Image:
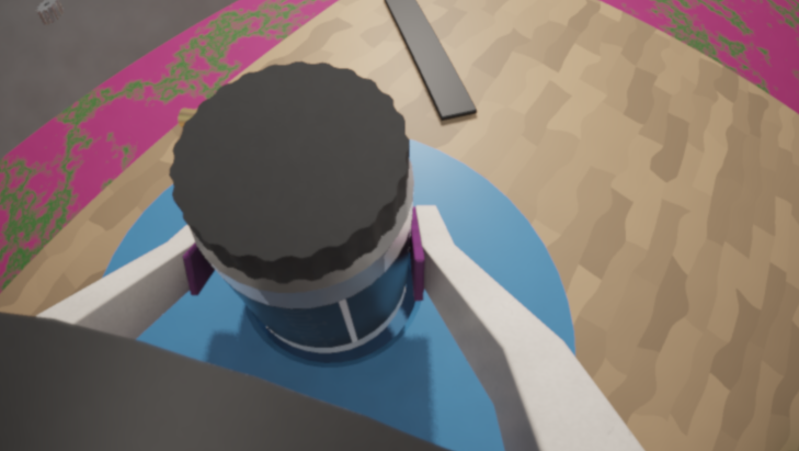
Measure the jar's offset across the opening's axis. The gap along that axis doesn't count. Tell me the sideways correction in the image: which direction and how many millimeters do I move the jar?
Right, 1 mm
